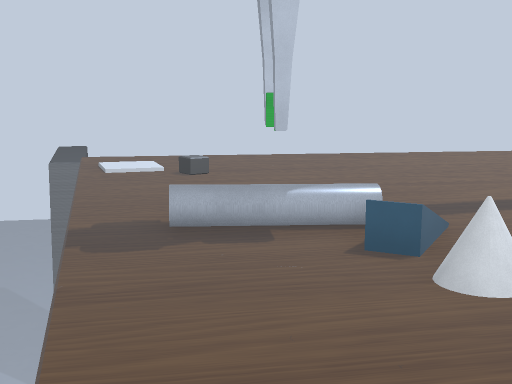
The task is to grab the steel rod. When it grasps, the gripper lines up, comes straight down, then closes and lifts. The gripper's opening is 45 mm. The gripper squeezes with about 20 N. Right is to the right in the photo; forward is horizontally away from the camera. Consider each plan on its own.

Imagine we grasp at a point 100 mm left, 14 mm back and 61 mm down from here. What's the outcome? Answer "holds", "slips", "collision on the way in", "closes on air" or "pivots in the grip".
closes on air

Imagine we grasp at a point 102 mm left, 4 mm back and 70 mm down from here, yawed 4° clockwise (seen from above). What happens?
The fingers miss it, and close on air.

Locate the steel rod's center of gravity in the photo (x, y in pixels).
(274, 204)

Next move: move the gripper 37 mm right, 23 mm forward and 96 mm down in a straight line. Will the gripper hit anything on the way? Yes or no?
Yes

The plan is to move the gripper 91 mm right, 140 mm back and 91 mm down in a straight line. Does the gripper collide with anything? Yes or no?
Yes

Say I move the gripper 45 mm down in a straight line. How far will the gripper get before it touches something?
All the way
